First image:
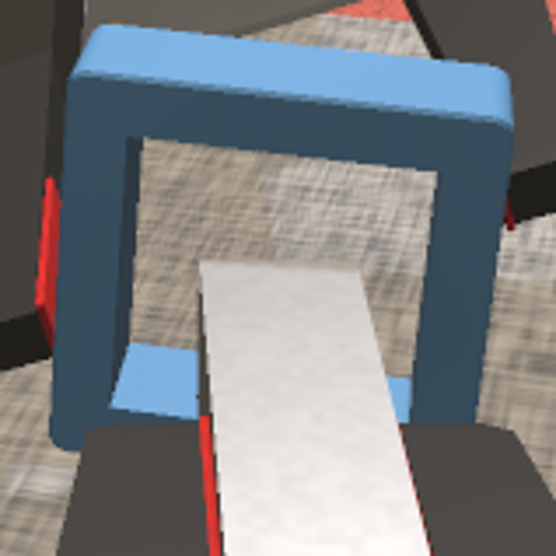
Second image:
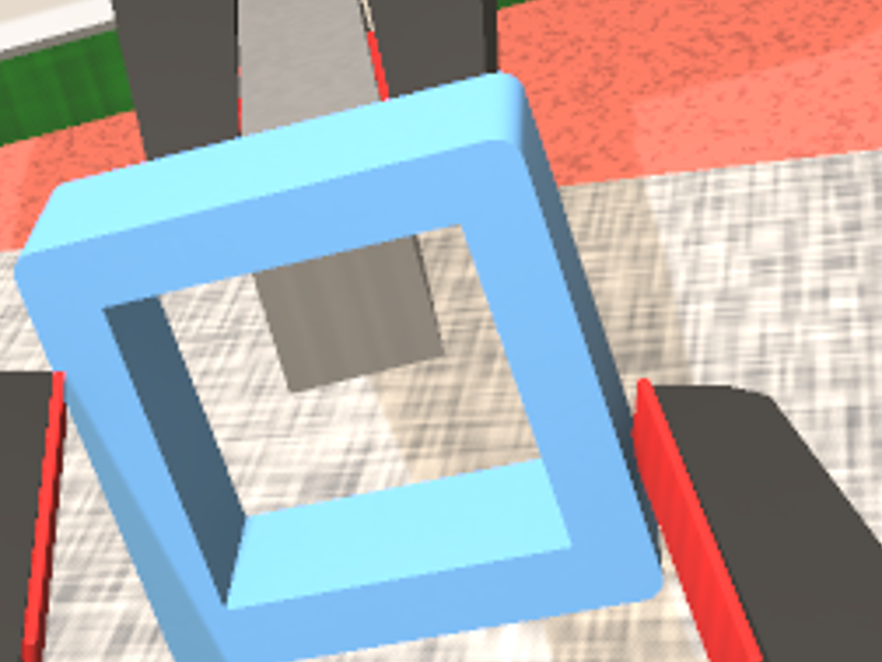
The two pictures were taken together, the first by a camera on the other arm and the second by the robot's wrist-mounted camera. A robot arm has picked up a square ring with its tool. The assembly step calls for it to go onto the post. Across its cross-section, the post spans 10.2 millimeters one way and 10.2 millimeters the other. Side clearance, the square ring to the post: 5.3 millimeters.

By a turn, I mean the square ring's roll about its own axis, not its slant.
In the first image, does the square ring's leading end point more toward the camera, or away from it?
Toward
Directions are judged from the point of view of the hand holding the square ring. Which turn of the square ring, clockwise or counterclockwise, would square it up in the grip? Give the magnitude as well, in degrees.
Clockwise, 21 degrees
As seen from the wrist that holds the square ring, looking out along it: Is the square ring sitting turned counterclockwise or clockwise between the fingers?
Counterclockwise
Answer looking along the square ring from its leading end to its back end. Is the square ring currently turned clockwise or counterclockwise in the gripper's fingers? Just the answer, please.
Clockwise
